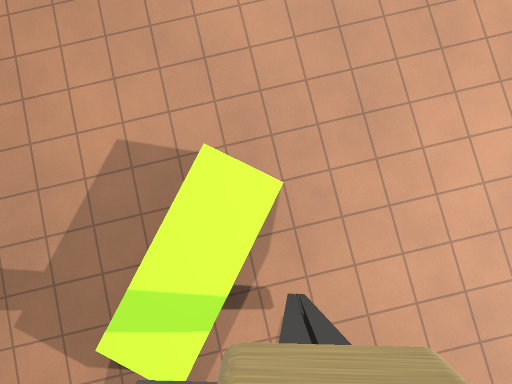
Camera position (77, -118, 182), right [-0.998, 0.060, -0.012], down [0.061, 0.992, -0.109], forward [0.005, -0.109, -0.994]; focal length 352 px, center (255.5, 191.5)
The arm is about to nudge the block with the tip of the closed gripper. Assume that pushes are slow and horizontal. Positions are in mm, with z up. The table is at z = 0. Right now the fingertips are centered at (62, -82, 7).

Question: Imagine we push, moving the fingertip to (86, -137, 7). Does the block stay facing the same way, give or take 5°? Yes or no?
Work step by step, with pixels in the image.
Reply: The push goes from (295, 303) to (238, 193).
In the image, it goes mostly up.
The center of mass is at (196, 262).
The push's line passes right of the center of mass.
Pushing up, right of the center of mass, turns it counterclockwise.
Answer: No
